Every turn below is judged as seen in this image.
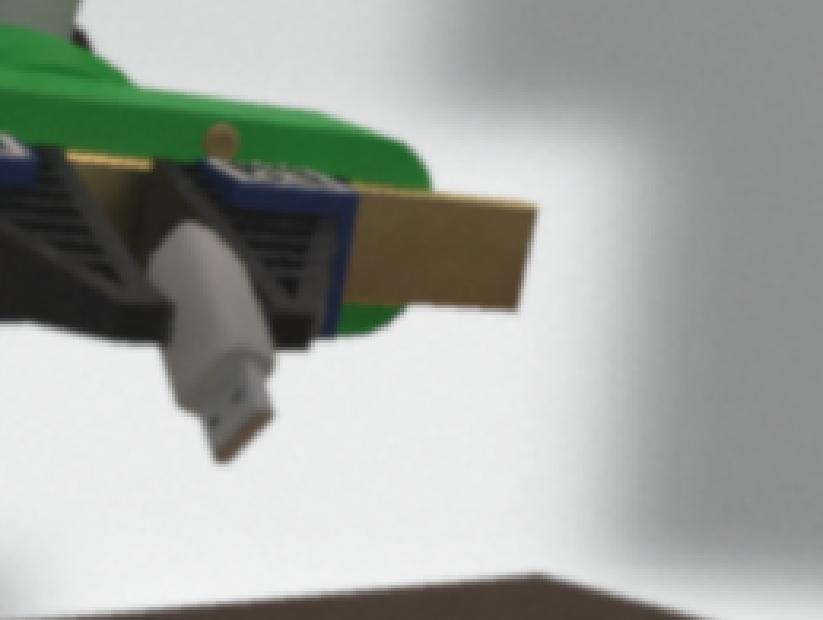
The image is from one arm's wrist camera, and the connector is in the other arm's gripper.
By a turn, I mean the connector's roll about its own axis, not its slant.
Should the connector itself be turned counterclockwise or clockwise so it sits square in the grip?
counterclockwise
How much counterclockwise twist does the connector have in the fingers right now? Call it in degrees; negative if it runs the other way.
-24
